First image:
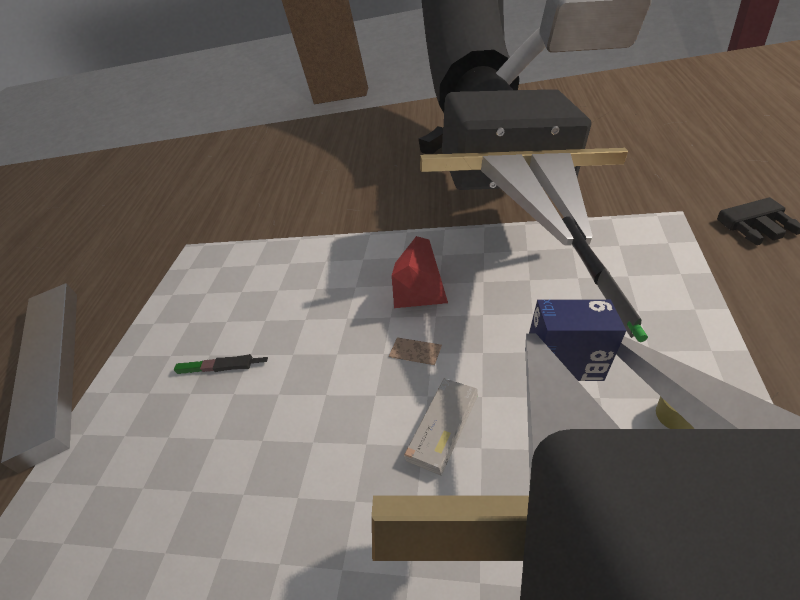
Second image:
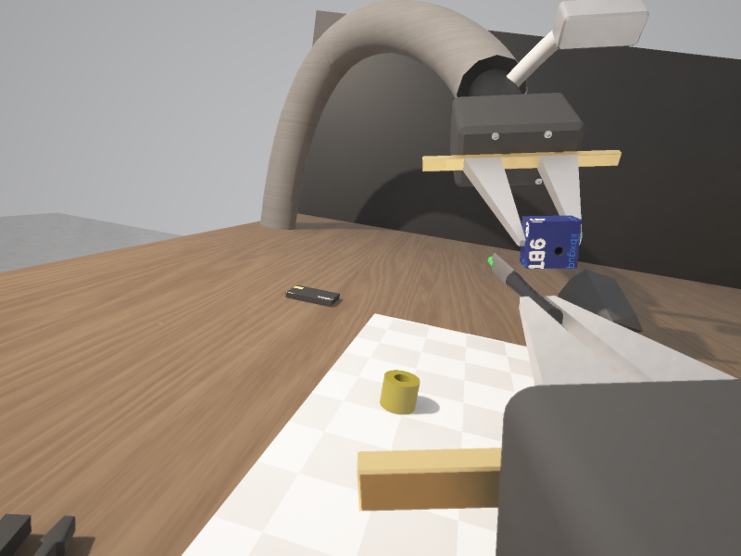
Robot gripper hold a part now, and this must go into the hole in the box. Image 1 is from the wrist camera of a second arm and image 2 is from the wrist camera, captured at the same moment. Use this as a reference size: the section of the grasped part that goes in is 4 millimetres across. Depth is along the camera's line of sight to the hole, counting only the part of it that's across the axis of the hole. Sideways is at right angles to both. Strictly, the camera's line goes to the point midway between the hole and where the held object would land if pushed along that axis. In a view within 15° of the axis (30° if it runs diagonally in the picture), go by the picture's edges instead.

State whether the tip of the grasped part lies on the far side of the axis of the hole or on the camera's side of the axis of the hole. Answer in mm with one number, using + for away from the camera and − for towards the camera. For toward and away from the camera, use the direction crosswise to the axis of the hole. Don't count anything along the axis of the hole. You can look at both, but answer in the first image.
+20.9
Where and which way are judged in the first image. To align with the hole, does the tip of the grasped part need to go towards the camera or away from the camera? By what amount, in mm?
20.9 mm towards
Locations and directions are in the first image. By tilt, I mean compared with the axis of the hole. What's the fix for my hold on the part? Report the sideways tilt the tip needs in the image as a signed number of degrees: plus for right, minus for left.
-5°
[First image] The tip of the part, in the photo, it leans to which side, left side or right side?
right
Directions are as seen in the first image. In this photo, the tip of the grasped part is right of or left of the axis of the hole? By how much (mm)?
27.0 mm right
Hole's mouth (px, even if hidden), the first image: [555, 331]
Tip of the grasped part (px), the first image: [642, 338]
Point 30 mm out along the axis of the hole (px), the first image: [538, 280]
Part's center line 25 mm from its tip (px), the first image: [614, 296]
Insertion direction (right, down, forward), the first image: [0.00, 0.66, -0.75]
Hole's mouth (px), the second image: [559, 251]
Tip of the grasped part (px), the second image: [491, 260]
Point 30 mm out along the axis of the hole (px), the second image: [580, 266]
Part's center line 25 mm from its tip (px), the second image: [505, 273]
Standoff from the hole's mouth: 0.3 mm
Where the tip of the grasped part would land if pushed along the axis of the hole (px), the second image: [491, 260]
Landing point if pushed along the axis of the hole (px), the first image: [642, 339]
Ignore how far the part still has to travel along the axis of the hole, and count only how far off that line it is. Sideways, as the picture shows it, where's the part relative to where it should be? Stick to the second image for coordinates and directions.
Too far left
